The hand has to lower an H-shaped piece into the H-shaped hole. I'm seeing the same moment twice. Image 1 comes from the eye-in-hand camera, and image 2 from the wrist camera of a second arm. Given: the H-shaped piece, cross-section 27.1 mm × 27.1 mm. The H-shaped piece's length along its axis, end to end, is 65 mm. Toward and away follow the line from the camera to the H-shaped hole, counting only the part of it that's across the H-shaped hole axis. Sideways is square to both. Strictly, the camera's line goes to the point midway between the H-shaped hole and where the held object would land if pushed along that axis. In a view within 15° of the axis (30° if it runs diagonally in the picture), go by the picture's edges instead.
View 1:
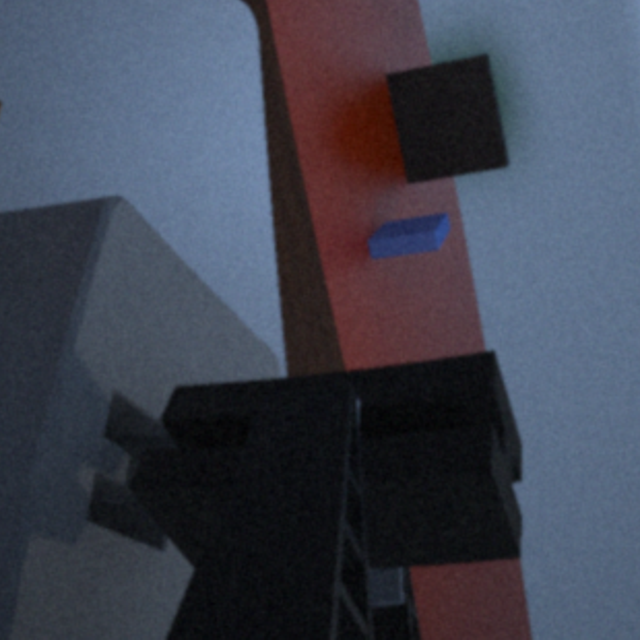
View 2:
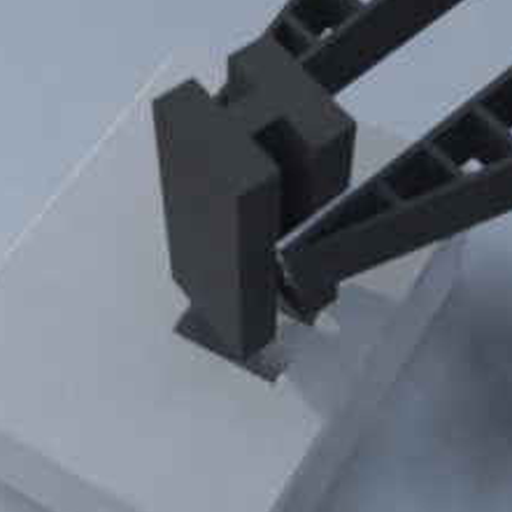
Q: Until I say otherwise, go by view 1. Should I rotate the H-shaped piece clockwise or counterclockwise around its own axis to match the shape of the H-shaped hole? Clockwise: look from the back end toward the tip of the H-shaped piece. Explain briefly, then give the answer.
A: Across its tip, its midline runs from (161, 530) to (202, 429)
Matched to the H-shaped hole, that would run from (175, 540) to (191, 416)
So it's rolled about 22° clockwise
=> Counterclockwise

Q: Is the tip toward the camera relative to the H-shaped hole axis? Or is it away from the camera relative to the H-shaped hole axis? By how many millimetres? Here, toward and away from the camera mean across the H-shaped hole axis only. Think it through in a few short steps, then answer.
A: View 1: tip at (183, 477), H-shaped hole at (139, 475)
View 2: tip at (253, 289), H-shaped hole at (253, 313)
Let g be the gap along the axis, d the offset away from view 1's camera, and s the offset downward in view 1
s ≈ 0.0 mm
In view 1 it looks 8.8 mm out along the axis: 0.82 g + 0.57 d = 8.8
In view 2 it looks 0.1 mm across the axis (right is positive): -0.96 d + 0.27 s = 0.1
Solving: g = 10.8 mm, d = -0.1 mm
=> Toward, 0.1 mm

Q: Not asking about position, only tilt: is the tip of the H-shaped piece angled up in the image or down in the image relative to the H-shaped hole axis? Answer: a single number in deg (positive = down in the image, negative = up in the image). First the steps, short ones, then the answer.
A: Tip at (183, 477)
50 mm back along its center line: (426, 465)
If it were straight, that would be at (427, 475)
The difference has a component of 10.3 px up in the image
At about 5.41 px/mm, that's 10.3 / 5.41 = 1.9 mm
Its back end leans asin(1.9 / 50) = 2° that way, so its tip points down in the image
=> 2
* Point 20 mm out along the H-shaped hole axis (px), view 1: (223, 479)
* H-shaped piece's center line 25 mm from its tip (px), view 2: (253, 229)
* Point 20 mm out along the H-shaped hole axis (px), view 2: (253, 266)
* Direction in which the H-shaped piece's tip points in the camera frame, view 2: [0.04, 0.47, 0.88]
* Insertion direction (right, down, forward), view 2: [0.03, 0.51, 0.86]
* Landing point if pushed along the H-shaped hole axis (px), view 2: (253, 313)
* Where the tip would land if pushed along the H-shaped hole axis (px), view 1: (139, 475)
